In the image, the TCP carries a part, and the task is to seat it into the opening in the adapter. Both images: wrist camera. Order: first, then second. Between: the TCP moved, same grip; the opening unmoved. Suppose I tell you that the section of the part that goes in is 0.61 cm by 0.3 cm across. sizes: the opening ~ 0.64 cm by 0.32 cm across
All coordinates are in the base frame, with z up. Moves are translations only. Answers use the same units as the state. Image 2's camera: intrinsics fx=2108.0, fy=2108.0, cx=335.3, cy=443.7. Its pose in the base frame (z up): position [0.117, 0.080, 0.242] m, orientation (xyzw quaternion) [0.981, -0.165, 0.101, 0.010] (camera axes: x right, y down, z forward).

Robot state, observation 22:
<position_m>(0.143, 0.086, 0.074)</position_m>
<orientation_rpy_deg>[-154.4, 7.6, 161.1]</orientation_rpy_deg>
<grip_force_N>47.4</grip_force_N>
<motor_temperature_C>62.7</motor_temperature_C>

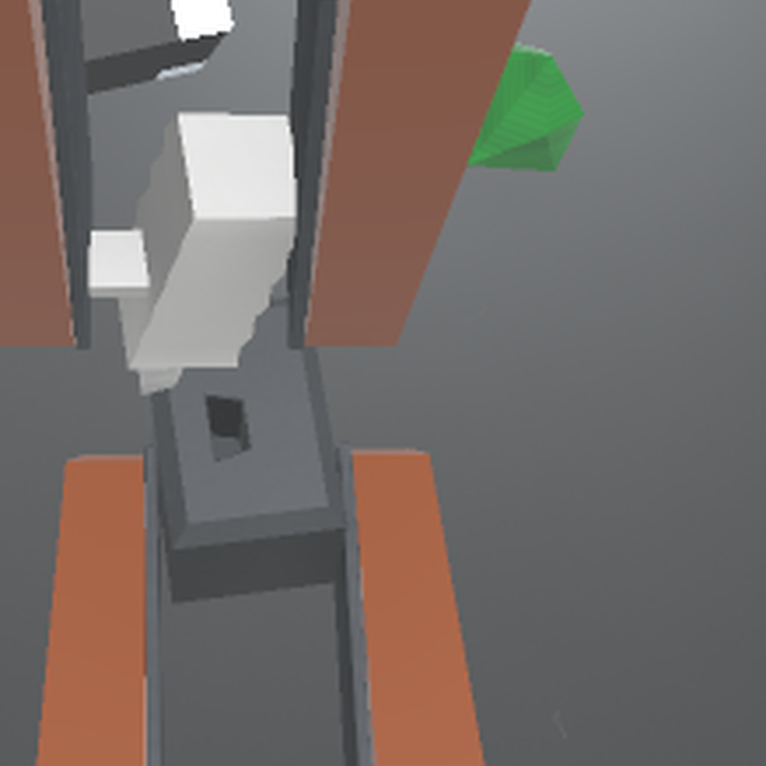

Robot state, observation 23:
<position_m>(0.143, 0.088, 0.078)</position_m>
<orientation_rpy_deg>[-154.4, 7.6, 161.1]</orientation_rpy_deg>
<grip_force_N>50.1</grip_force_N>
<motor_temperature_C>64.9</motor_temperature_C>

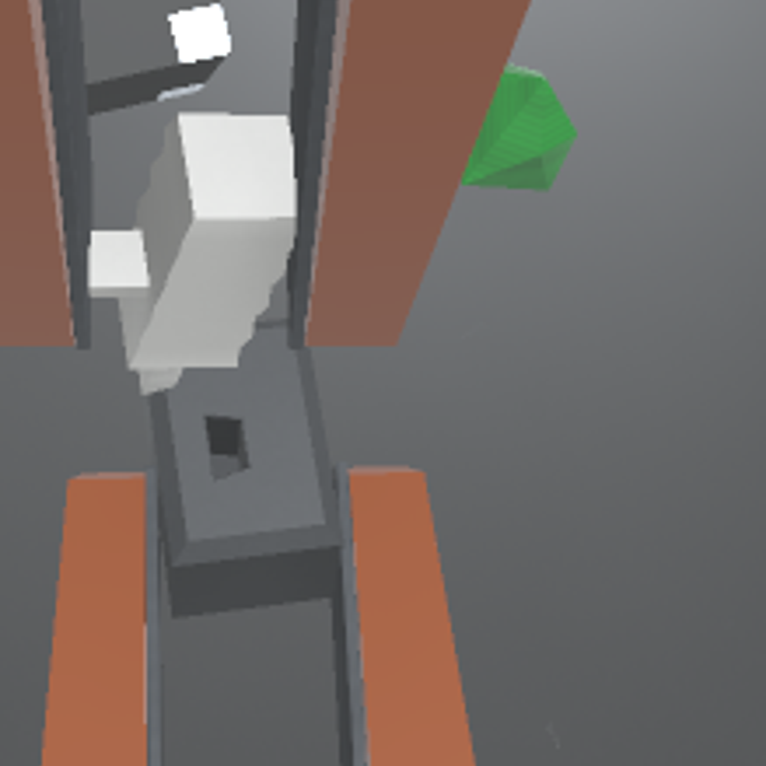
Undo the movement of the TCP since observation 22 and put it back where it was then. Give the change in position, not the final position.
(0.000, -0.002, -0.004)

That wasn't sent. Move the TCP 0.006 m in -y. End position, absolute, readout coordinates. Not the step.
(0.143, 0.082, 0.078)
